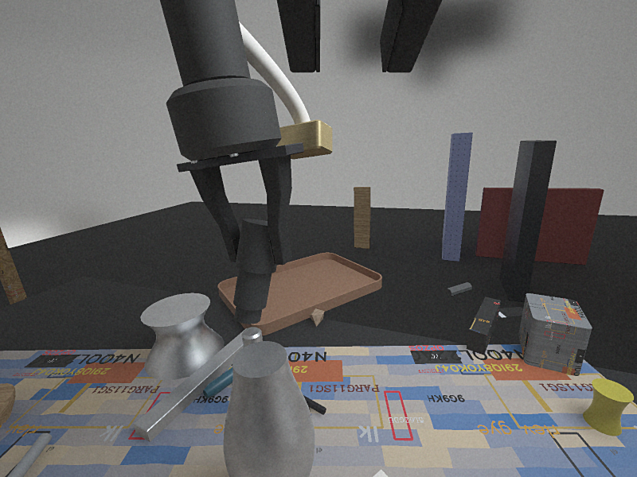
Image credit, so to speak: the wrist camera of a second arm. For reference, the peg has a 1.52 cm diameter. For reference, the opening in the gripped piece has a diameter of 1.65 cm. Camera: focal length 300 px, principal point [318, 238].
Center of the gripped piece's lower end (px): [247, 318]
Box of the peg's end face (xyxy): [243, 327, 259, 336]
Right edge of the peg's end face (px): [259, 329]
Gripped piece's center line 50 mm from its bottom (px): [257, 256]
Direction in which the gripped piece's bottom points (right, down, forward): [-0.19, 0.97, 0.13]
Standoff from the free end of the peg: 11.1 mm
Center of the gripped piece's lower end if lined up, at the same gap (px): [249, 319]
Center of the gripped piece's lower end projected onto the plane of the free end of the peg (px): [249, 330]

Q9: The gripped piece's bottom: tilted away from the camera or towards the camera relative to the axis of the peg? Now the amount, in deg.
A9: Towards, 5.6 degrees

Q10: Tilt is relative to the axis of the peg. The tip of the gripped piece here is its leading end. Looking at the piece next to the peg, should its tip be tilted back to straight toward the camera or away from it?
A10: Its tip should be tilted back away from the camera.

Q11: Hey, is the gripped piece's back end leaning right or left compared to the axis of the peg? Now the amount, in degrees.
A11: Right, 15.7 degrees

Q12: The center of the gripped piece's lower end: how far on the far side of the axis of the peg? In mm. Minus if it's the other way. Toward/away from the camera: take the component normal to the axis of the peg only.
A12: 1.6
